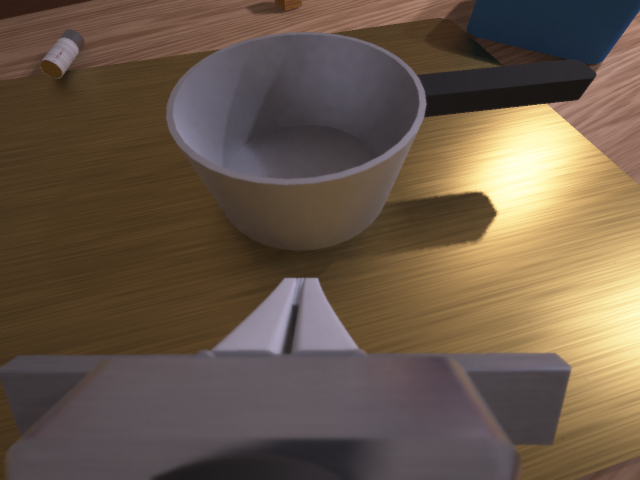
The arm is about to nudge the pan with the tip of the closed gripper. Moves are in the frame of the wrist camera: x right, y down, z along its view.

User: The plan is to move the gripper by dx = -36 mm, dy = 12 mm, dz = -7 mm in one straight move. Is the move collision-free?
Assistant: Yes.
